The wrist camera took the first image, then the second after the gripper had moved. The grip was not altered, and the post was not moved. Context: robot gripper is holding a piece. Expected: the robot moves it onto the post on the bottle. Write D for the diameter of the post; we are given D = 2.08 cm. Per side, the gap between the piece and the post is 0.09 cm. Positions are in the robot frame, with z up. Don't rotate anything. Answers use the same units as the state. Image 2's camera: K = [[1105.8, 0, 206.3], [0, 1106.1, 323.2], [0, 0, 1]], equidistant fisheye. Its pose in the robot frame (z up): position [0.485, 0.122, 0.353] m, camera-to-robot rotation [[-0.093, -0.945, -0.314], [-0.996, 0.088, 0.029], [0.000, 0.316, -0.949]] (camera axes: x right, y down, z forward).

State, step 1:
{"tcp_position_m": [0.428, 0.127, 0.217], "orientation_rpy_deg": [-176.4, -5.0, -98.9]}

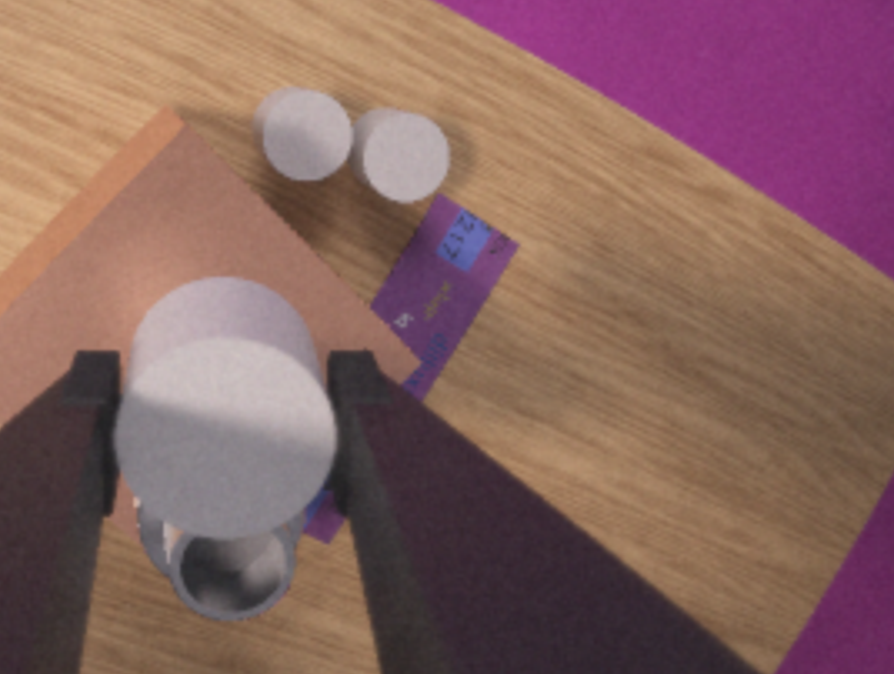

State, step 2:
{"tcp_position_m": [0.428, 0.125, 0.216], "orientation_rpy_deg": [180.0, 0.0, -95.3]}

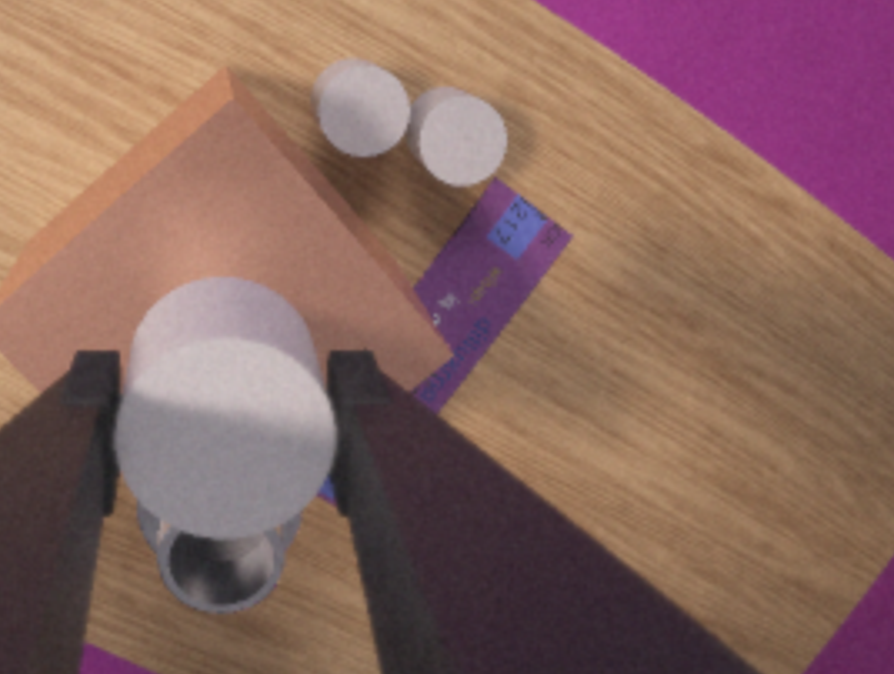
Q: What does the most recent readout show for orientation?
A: [180.0, 0.0, -95.3]
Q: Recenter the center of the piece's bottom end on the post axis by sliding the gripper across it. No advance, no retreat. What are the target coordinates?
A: [0.393, 0.128, 0.216]
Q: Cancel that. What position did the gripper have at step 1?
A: [0.428, 0.127, 0.217]
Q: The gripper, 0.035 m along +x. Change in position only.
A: [0.035, 0.000, 0.000]
